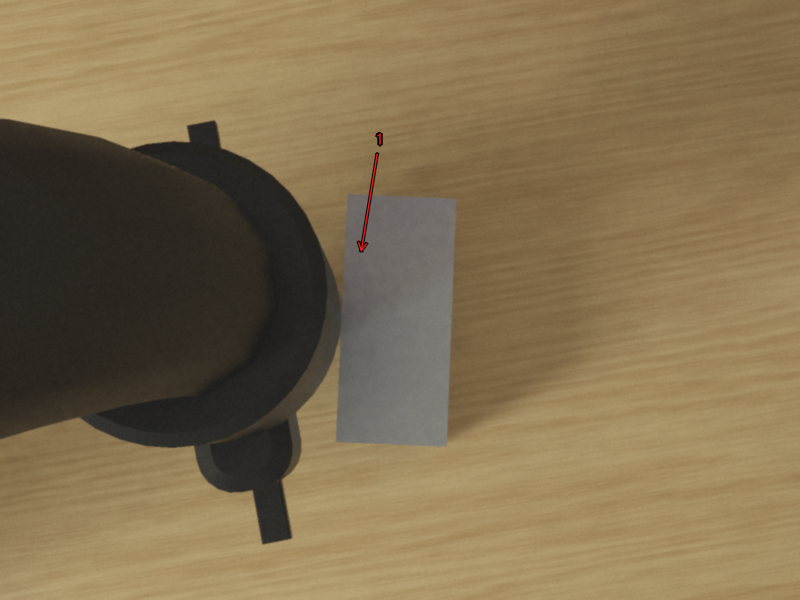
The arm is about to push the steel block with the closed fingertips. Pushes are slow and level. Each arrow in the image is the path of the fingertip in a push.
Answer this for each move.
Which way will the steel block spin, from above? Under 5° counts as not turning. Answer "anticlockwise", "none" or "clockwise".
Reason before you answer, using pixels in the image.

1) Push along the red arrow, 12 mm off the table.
Center of mass: [396, 324]
Path: [377, 153] to [361, 250]
Looking along the push, its line passes 17 mm right of the center of mass.
Pushing on the right turns it counterclockwise.
Answer: anticlockwise
